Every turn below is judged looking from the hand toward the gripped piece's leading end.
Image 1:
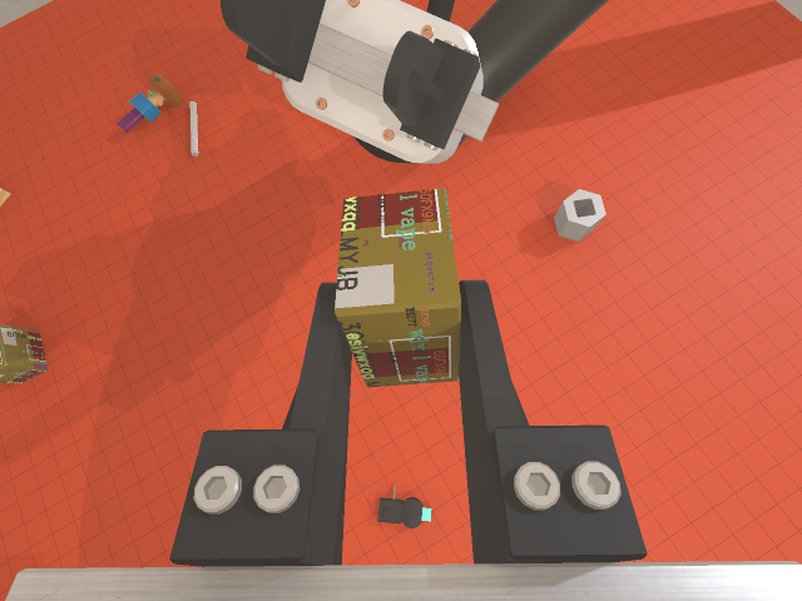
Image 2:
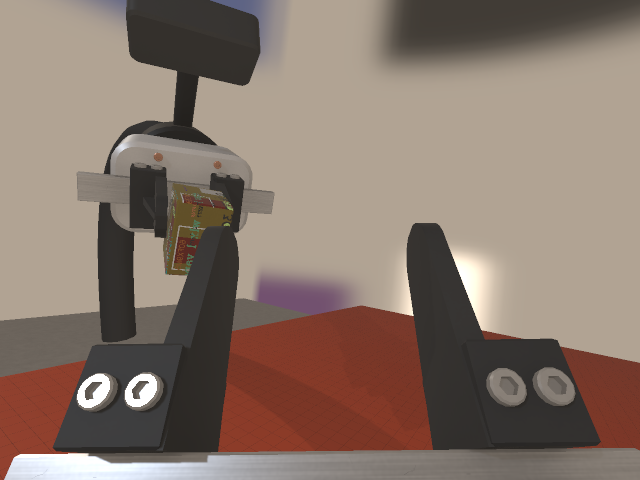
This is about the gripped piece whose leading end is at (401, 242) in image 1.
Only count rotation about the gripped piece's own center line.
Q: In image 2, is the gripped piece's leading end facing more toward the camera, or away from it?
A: toward
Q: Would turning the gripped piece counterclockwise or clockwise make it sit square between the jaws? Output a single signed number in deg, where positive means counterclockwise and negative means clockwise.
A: -5
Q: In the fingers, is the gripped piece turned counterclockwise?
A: yes
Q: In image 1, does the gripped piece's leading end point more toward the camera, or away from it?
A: away
